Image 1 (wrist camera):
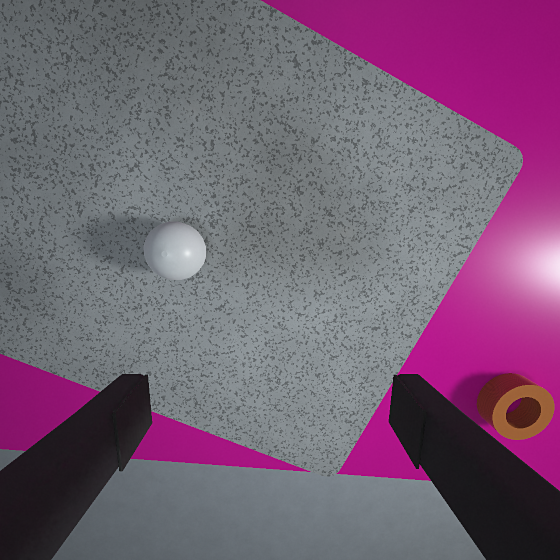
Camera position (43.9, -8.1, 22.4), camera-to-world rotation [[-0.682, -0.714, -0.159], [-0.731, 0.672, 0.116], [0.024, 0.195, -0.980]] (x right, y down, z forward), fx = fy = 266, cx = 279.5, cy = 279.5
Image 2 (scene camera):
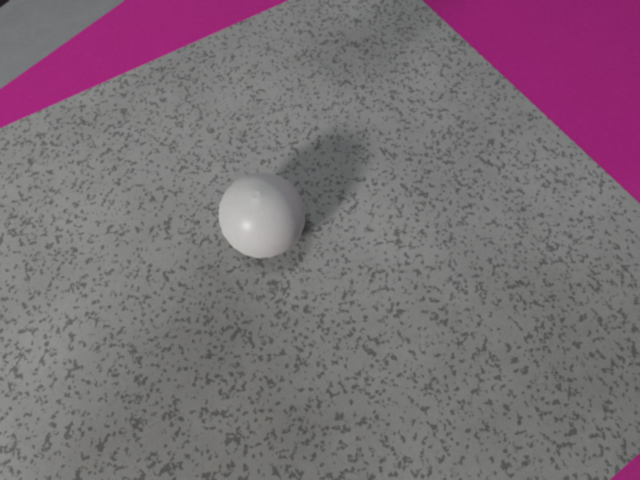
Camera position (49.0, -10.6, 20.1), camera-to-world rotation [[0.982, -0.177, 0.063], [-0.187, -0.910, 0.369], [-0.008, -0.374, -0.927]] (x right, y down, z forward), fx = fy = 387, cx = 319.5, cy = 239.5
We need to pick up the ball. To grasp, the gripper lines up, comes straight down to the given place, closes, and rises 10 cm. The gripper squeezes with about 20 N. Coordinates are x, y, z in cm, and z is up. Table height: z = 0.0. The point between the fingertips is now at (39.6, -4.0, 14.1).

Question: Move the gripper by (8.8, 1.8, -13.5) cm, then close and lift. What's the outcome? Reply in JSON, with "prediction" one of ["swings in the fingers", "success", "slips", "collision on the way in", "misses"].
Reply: {"prediction": "success"}
